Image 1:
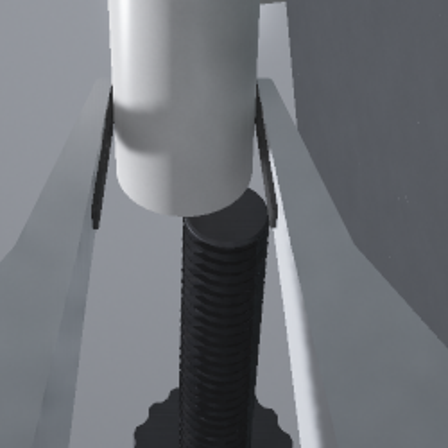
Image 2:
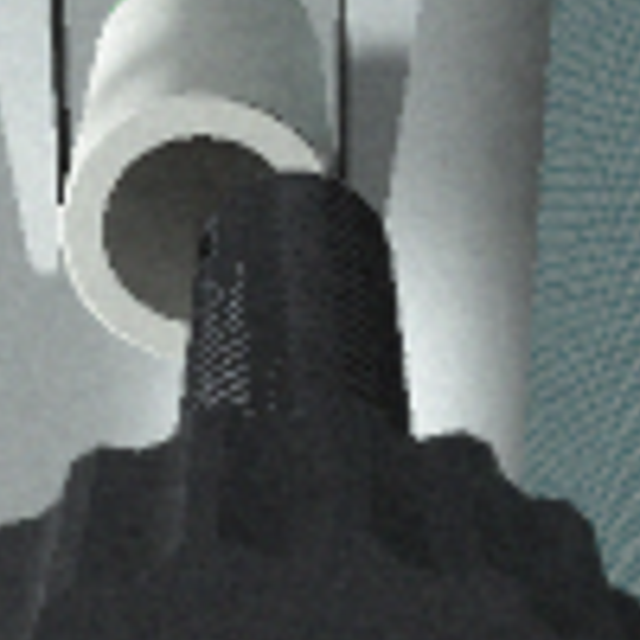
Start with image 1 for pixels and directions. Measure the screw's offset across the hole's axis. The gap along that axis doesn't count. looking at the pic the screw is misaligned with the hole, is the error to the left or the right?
to the right
